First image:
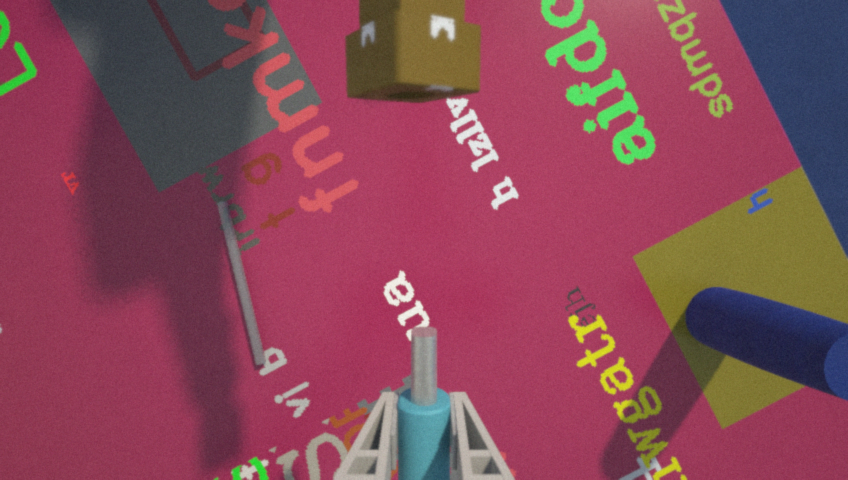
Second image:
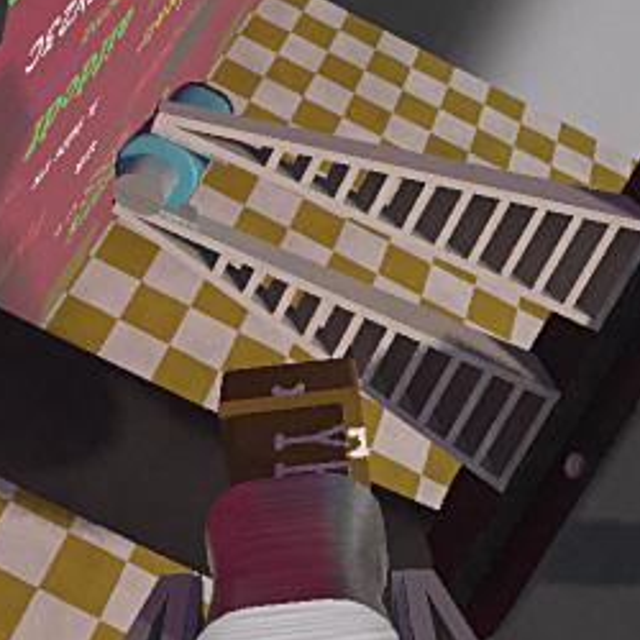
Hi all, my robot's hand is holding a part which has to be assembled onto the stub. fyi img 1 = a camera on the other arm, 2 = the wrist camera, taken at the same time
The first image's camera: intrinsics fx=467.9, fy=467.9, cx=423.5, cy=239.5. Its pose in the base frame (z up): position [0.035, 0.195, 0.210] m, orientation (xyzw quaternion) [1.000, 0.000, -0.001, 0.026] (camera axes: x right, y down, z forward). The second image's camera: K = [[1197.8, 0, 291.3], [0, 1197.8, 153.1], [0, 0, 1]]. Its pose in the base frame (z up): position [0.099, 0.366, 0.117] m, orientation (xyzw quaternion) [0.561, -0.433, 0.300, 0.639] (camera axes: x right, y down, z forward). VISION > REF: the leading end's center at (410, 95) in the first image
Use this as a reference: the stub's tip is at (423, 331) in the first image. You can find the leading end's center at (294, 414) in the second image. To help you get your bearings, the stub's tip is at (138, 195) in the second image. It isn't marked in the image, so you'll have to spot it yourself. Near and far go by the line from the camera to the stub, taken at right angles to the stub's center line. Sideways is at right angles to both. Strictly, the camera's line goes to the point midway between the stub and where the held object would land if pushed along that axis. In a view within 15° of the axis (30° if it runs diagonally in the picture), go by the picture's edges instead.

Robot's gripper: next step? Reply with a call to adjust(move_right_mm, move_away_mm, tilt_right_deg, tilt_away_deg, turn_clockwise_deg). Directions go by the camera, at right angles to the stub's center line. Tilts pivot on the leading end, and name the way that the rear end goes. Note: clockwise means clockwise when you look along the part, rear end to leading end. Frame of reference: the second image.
adjust(-34.6, -5.0, -4, 0, 33)

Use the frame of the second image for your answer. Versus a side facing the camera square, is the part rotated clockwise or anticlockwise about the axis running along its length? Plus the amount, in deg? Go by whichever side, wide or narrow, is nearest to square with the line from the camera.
6° anticlockwise
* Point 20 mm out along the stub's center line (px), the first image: (423, 251)
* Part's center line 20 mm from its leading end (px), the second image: (295, 490)
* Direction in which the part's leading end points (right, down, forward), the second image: [-0.01, -0.25, 0.97]
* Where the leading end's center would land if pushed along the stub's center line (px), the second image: (311, 293)
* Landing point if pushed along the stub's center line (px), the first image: (411, 390)
